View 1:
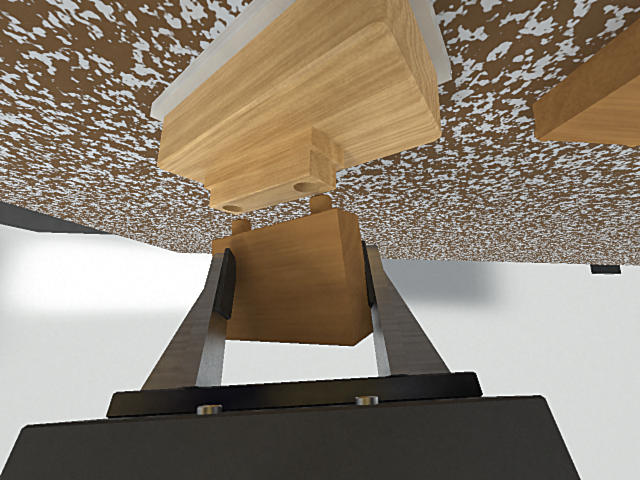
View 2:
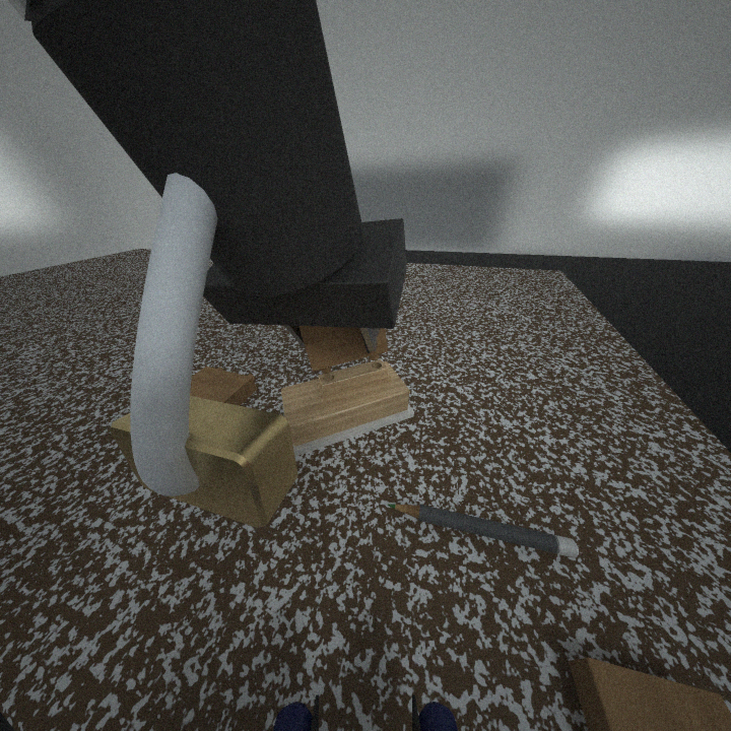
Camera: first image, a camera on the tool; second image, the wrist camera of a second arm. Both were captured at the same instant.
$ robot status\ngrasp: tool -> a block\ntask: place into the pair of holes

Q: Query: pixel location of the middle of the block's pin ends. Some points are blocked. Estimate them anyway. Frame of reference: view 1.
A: (276,210)
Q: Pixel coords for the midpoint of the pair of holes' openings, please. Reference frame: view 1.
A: (265,199)
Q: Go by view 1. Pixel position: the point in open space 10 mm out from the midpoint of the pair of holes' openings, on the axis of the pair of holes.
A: (263,226)
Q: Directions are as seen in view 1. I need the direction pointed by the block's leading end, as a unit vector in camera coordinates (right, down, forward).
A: [-0.12, -0.99, 0.12]
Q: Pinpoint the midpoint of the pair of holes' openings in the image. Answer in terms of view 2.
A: (353,371)
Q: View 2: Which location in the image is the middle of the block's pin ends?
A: (350,364)
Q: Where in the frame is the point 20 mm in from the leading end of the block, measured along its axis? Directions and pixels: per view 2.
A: (346,342)
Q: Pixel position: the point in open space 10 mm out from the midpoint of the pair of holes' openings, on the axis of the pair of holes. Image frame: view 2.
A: (352,361)
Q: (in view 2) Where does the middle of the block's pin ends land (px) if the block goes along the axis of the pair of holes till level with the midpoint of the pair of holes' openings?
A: (351,367)
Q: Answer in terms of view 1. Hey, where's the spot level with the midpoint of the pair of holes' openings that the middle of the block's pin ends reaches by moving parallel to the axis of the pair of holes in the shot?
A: (276,203)
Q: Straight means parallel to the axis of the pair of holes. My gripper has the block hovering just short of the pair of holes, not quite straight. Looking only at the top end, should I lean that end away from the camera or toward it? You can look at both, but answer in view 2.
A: Toward the camera.
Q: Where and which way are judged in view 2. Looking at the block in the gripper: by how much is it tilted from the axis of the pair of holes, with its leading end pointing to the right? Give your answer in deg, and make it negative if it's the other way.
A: 5.9
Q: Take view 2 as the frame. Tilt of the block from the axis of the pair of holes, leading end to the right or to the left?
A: Right
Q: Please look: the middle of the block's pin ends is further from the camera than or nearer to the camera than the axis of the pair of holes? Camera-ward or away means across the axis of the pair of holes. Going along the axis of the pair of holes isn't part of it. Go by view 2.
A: Further
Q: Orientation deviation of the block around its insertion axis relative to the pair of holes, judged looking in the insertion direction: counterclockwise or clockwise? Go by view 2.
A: clockwise
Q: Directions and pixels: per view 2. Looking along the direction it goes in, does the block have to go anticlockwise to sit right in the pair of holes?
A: Yes
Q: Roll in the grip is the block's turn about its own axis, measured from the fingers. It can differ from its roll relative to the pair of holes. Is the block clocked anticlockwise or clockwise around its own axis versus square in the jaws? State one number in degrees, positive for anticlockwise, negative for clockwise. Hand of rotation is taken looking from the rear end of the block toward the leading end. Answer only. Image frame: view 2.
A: 31.6
